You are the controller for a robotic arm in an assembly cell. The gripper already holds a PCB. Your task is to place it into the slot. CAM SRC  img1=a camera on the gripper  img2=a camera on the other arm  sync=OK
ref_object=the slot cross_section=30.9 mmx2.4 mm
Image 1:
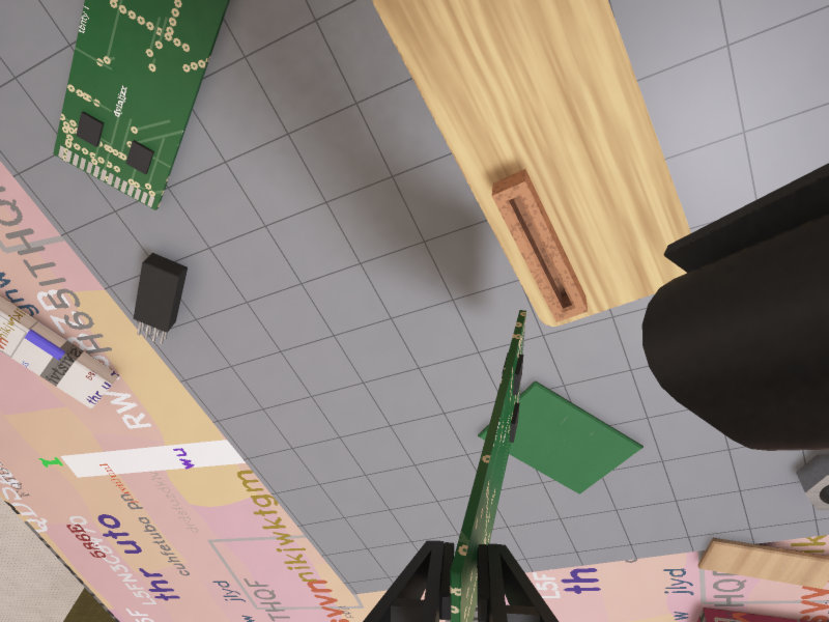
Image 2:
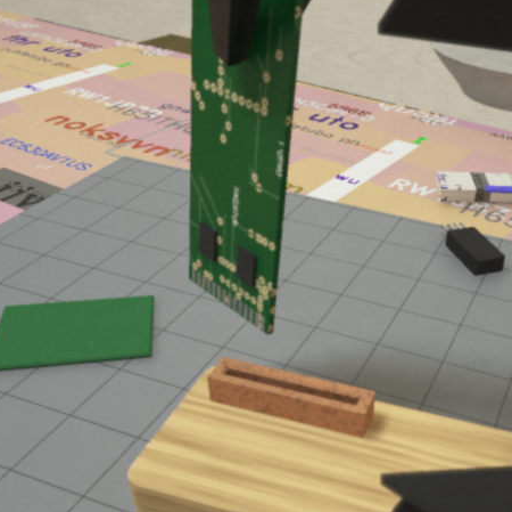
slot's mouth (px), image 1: (542, 256)
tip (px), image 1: (519, 361)
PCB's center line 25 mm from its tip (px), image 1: (502, 432)
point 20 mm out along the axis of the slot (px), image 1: (543, 305)
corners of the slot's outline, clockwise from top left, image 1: (508, 201), (518, 197), (572, 306), (562, 310)
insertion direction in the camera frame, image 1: [0.15, -0.56, 0.81]
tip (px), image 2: (229, 305)
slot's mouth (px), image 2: (291, 384)
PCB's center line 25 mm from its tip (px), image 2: (234, 205)
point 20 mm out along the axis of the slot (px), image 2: (288, 308)
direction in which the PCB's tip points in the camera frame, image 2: [-0.16, 0.81, 0.56]
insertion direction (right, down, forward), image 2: [-0.05, 0.78, 0.63]
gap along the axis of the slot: 6 mm
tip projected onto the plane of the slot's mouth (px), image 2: (231, 327)
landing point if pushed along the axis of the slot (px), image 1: (519, 346)

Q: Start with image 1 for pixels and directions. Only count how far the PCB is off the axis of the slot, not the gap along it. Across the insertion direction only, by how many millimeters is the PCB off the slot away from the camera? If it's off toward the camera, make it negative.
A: +25 mm

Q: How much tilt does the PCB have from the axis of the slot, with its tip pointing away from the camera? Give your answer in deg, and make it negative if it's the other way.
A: +2

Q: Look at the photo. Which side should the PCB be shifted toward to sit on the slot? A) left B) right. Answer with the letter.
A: B

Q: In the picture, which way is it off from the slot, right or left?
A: left

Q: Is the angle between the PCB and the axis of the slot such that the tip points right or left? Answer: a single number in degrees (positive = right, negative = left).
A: +7

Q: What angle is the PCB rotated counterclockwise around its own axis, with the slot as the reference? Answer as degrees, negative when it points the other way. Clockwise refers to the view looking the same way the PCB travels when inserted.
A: -27
